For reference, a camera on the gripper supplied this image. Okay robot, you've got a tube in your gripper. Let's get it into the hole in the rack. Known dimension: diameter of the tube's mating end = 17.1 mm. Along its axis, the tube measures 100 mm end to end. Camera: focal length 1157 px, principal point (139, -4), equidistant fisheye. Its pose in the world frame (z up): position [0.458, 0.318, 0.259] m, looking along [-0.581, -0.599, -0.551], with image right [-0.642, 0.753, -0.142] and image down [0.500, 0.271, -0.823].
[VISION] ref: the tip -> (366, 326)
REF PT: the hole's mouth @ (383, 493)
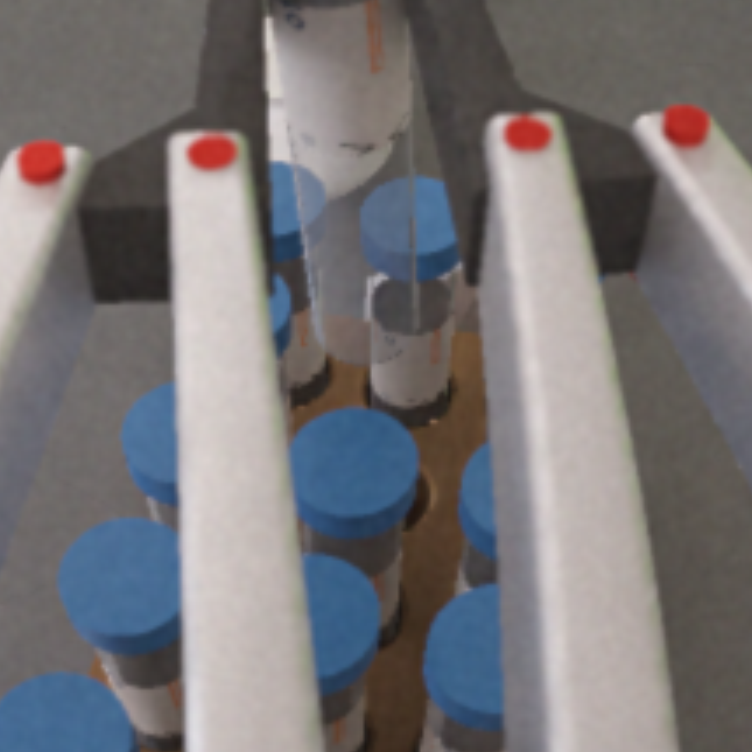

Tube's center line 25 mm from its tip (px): (358, 228)
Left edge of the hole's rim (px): (336, 493)
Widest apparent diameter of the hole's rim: 93 px
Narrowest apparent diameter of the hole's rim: 78 px
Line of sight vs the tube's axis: 36°
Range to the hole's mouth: 24.7 cm
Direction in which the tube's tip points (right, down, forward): [0.19, 0.79, 0.59]
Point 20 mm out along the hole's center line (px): (385, 440)
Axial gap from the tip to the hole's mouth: 60 mm
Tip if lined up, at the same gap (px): (387, 308)
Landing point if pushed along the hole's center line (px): (365, 508)
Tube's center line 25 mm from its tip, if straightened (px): (365, 221)
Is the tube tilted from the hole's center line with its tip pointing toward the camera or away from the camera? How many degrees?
Away, 3°
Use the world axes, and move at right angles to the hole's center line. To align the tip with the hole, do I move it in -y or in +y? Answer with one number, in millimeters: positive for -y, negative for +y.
-1
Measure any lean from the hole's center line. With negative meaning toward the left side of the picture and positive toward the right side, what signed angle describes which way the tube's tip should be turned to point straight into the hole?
-2°
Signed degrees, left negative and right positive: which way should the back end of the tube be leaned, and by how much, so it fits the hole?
+2°
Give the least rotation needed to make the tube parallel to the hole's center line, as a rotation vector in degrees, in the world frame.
[0, -4, 0]
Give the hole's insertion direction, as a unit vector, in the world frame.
[0.00, 0.00, -1.00]
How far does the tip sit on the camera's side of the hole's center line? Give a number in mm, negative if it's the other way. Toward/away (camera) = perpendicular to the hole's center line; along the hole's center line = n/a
4
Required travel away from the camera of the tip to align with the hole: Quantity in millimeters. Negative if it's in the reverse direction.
4
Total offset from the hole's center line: 5 mm
